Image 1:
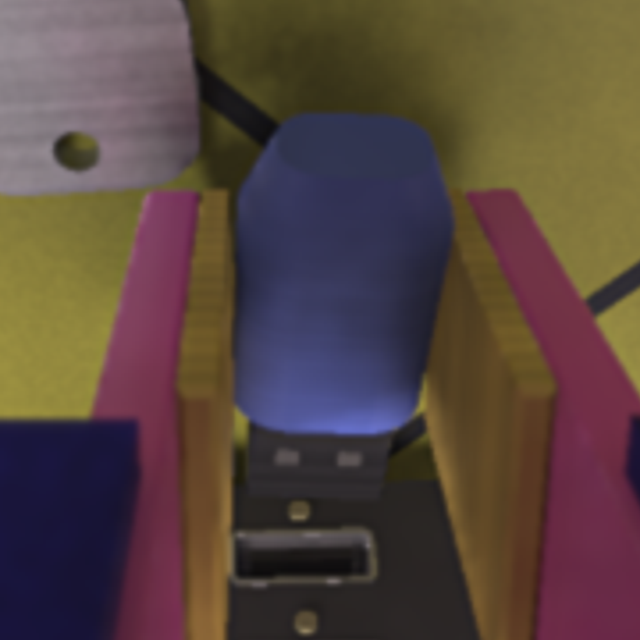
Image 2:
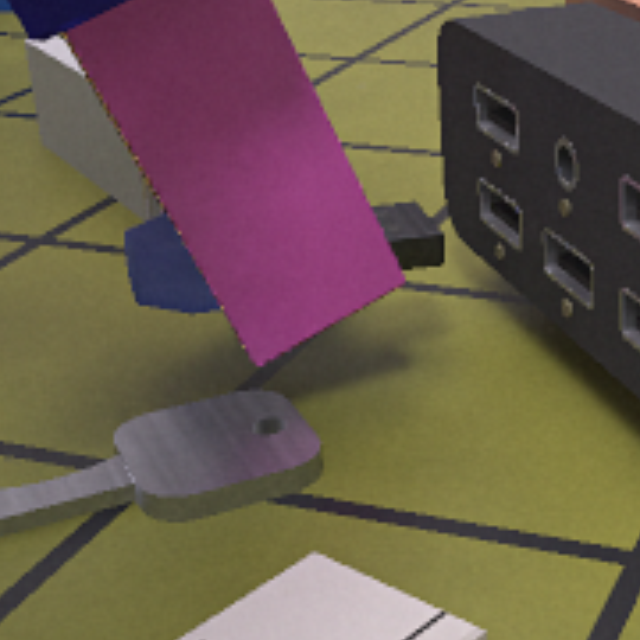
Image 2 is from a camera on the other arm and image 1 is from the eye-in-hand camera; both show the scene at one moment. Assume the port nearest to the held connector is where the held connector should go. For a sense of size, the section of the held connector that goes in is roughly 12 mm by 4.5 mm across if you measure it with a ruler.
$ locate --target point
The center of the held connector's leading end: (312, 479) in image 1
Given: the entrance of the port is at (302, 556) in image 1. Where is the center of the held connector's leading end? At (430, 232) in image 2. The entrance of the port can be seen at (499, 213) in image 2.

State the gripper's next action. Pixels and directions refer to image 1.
Tilt the held connector's rear end 3.4° to the left and 2.3° away from the viewer, pivoting on its leading end. Move the held connector 0.7 mm to the left and 1.3 mm toward the viewer. Then guide it straight in.
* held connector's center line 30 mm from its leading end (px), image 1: (344, 223)
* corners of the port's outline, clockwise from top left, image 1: (234, 536), (367, 533), (371, 576), (234, 579)
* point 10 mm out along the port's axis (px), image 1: (303, 485)
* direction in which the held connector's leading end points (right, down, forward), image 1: [-0.06, 0.70, 0.71]
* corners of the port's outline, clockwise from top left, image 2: (480, 180), (518, 210), (520, 248), (481, 216)
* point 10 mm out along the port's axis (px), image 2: (427, 226)
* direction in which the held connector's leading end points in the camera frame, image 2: [0.93, -0.12, 0.35]
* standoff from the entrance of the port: 9.4 mm
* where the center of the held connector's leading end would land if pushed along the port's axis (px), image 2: (497, 220)
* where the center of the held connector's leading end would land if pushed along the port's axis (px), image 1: (310, 545)

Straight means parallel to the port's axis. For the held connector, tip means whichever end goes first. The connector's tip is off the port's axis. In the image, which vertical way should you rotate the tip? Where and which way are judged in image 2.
Up

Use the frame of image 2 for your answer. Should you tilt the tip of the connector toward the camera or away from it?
away

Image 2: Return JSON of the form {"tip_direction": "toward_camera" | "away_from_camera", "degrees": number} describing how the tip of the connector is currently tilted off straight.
{"tip_direction": "toward_camera", "degrees": 2.0}

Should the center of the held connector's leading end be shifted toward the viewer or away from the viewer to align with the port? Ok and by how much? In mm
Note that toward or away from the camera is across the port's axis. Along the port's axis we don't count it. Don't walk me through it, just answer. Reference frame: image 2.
toward, 1.2 mm

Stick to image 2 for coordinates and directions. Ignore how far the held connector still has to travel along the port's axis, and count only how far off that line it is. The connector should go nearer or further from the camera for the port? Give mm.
Nearer, 1.2 mm.
